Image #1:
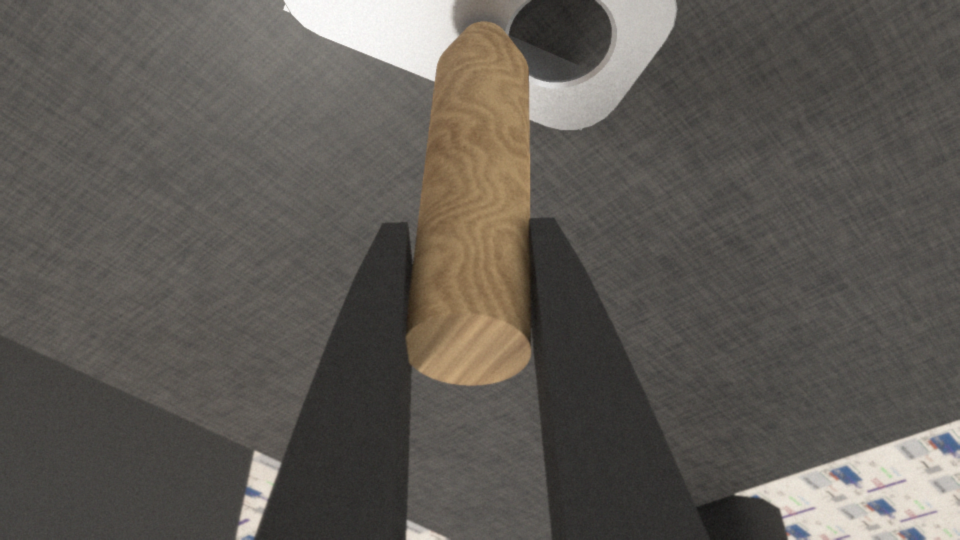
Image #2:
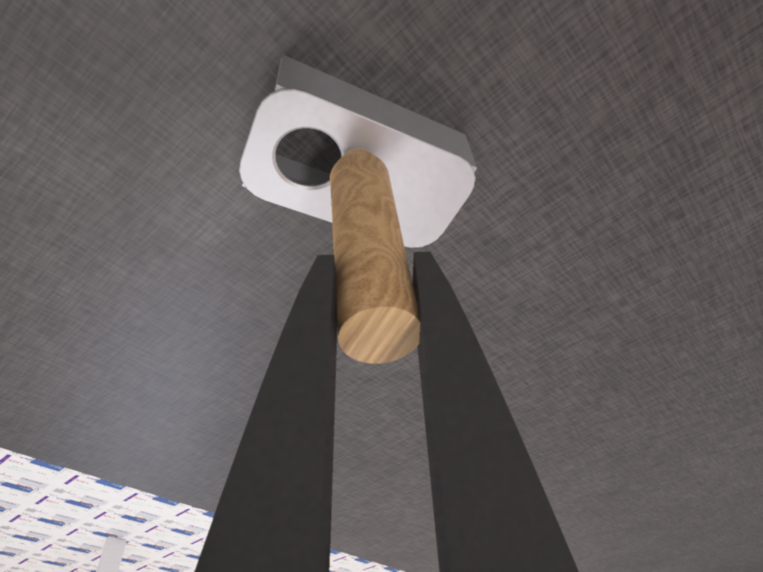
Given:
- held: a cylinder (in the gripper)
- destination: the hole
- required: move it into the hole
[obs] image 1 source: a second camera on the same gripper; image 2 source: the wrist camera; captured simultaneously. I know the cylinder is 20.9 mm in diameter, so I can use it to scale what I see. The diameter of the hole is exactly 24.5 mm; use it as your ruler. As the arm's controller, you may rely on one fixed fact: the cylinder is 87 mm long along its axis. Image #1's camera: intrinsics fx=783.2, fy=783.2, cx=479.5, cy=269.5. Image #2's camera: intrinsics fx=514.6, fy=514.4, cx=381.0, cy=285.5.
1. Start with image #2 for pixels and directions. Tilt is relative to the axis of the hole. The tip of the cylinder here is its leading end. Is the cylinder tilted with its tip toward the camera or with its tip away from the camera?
It's tilted 2° with its tip away from the camera.
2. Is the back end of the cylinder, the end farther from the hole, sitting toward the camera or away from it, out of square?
Toward the camera
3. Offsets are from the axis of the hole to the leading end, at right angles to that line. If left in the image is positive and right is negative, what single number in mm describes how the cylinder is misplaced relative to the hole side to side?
-18 mm
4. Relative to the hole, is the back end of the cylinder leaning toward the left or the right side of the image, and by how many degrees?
Toward the right side, 2 degrees
